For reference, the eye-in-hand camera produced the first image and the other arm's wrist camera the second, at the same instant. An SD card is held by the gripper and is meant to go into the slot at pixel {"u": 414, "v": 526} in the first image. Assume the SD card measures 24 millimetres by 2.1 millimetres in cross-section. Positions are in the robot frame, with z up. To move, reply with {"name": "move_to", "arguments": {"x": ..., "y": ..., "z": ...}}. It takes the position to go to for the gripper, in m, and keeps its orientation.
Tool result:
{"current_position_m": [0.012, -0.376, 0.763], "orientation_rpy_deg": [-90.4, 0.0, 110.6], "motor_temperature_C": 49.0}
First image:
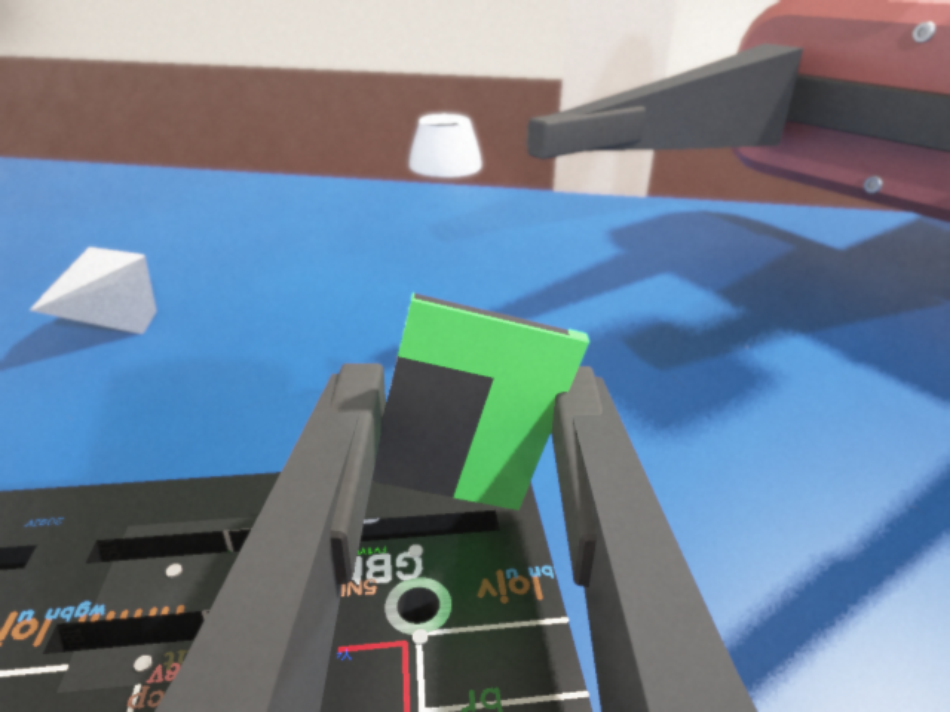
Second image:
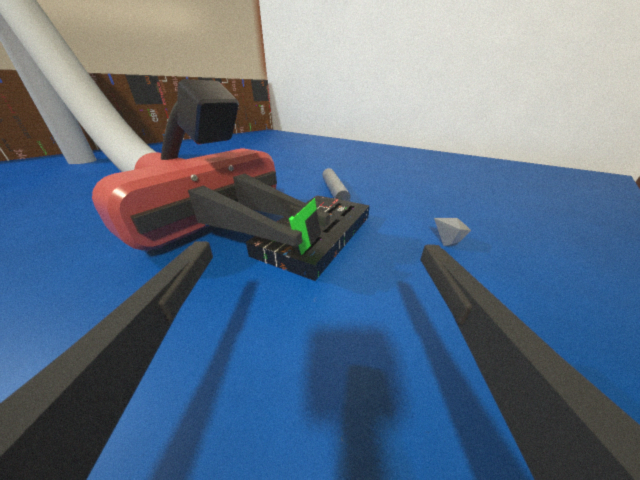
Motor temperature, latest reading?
49.0 C
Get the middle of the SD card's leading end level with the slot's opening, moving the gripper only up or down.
{"name": "move_to", "arguments": {"x": 0.012, "y": -0.376, "z": 0.758}}
